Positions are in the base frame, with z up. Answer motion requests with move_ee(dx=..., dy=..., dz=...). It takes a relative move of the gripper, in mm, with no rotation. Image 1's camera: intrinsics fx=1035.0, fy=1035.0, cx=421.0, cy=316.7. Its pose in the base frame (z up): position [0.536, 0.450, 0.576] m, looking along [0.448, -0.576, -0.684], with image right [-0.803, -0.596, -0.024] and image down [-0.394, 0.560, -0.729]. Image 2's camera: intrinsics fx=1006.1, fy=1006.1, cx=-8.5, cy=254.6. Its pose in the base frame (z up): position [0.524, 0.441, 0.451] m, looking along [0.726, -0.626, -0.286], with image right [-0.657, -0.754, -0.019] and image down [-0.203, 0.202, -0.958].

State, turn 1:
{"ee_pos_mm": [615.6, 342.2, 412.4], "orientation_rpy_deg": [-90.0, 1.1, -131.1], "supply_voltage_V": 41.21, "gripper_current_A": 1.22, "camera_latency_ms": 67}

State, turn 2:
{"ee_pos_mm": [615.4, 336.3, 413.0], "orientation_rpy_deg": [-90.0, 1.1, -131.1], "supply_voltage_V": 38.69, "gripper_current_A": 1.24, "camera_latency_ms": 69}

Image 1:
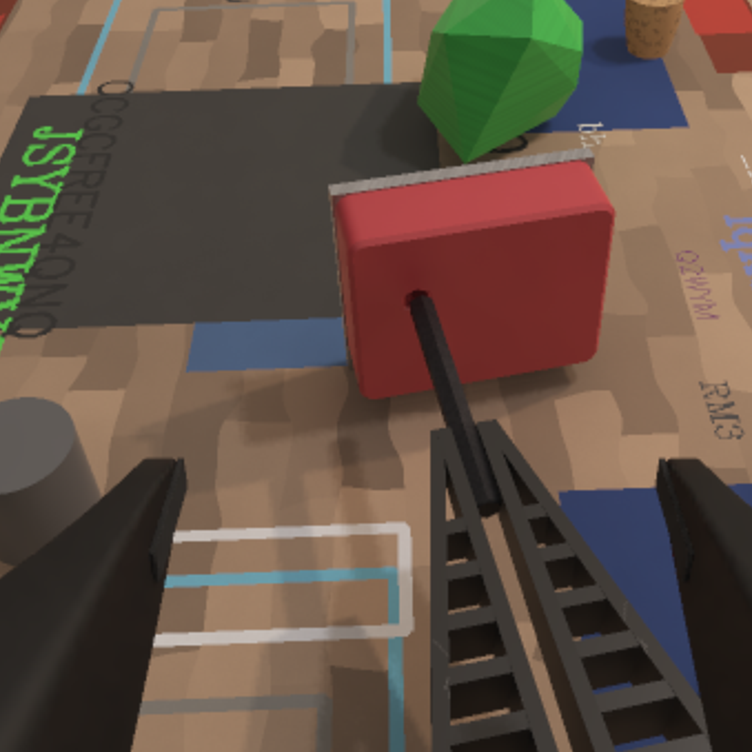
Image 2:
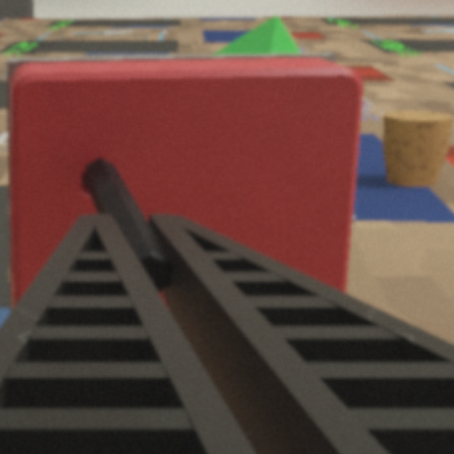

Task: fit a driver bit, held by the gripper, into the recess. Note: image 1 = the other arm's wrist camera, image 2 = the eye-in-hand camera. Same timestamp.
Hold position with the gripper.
move_ee(dx=0.0, dy=0.0, dz=0.0)
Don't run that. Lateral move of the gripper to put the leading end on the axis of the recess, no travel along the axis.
move_ee(dx=0.0, dy=0.1, dz=-2.4)
